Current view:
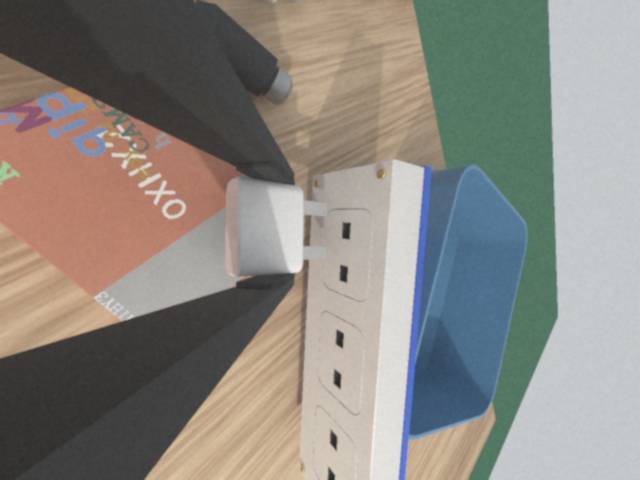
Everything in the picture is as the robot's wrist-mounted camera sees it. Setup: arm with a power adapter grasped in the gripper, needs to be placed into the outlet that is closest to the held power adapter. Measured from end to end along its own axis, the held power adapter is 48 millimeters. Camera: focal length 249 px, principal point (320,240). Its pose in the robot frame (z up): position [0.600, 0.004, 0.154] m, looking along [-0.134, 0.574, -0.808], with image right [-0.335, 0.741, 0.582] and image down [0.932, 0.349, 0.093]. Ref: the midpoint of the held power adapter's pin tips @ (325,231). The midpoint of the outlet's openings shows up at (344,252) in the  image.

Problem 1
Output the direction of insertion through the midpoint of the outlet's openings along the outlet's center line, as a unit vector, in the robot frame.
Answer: [-0.35, 0.94, 0.00]
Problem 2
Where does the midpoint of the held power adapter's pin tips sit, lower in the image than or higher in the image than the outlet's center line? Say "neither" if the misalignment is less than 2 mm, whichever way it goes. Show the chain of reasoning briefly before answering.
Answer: Tip at (325,231), outlet at (344,252)
Gap along the axis ≈ 6.4 mm
Pushed straight in, it lands at (334,231)
Its miss has a component of 21.2 px up in the image
Scale that way ≈ 1.92 px/mm
Offset = 21.2 / 1.92 = 11.0 mm
=> higher
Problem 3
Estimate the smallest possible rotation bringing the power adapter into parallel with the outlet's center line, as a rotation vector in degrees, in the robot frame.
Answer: [1, 0, 1]
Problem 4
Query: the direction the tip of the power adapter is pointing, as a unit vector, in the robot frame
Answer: [-0.34, 0.94, -0.02]
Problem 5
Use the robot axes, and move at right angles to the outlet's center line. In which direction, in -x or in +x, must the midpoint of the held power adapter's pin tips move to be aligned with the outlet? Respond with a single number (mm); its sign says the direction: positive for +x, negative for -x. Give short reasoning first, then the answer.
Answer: Move down in the image ≈ 11.1 mm, along [0.93, 0.35, 0.10]
Move away from the camera ≈ -8.0 mm, along [0.10, 0.04, -0.99]
x: 11.1 × 0.93 + -8.0 × 0.1 = 9.5 mm
=> 9.5
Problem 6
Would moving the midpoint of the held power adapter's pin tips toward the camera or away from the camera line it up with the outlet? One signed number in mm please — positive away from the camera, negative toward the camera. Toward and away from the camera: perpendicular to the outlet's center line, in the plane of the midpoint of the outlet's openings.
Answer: -8.0
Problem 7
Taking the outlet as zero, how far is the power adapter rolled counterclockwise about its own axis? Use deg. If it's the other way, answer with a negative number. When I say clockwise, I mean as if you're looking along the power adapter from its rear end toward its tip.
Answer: 5
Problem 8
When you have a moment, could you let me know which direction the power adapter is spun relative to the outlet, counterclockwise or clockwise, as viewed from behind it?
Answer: Counterclockwise
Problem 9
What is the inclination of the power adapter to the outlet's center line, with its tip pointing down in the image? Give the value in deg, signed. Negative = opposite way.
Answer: 1
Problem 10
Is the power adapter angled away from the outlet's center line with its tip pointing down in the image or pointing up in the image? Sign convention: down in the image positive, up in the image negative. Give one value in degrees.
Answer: 1
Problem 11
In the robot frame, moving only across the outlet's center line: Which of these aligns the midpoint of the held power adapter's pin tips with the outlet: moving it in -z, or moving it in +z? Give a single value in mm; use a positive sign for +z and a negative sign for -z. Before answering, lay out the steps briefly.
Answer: Move down in the image ≈ 11.1 mm, along [0.93, 0.35, 0.10]
Move away from the camera ≈ -8.0 mm, along [0.10, 0.04, -0.99]
z: 11.1 × 0.1 + -8.0 × -0.99 = 9.0 mm
=> 9.0
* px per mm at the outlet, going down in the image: 2.0
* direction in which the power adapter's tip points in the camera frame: [0.80, 0.01, 0.60]
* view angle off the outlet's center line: 49°
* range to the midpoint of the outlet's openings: 12.7 cm
